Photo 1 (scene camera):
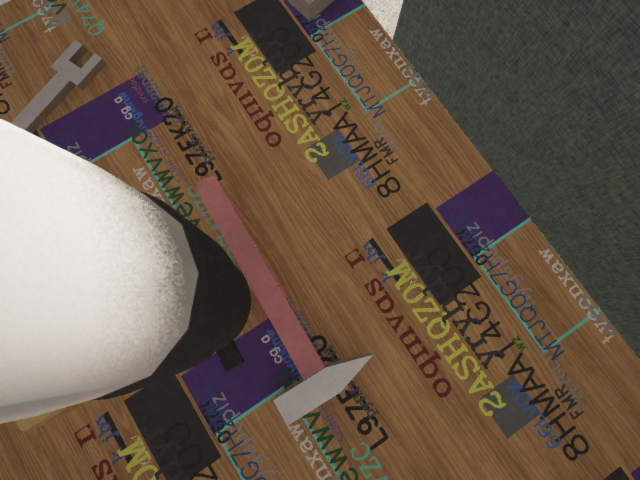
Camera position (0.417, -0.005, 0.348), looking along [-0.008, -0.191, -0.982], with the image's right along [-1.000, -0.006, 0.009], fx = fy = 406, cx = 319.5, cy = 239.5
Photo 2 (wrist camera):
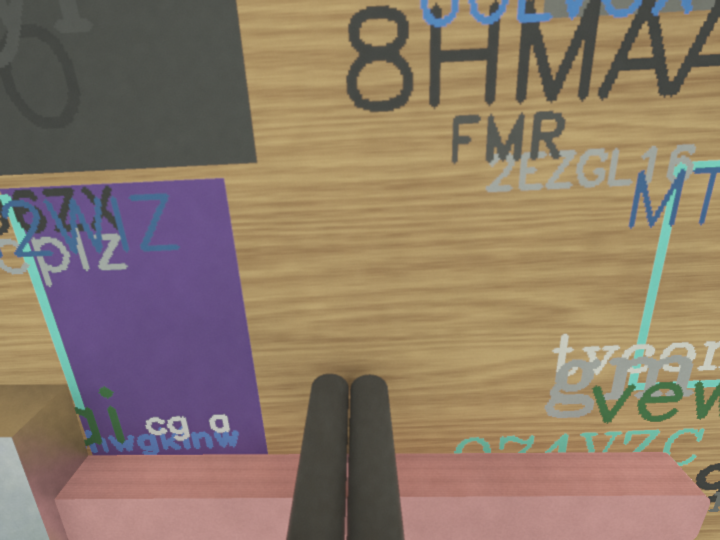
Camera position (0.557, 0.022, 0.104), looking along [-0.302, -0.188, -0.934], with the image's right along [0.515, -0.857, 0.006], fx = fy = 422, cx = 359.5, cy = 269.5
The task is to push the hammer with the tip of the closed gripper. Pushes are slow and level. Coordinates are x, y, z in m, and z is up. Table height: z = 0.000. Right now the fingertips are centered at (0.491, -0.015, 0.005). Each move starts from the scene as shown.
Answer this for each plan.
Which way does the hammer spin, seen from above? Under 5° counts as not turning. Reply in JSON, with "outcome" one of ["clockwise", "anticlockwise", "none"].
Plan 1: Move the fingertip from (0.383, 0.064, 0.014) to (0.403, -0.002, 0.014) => {"outcome": "anticlockwise"}
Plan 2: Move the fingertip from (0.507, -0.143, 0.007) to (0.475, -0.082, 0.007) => {"outcome": "none"}
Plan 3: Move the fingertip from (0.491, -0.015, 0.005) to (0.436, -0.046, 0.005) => {"outcome": "clockwise"}
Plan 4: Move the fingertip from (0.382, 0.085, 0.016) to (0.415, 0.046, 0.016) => {"outcome": "none"}
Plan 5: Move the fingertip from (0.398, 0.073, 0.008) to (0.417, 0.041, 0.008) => {"outcome": "none"}
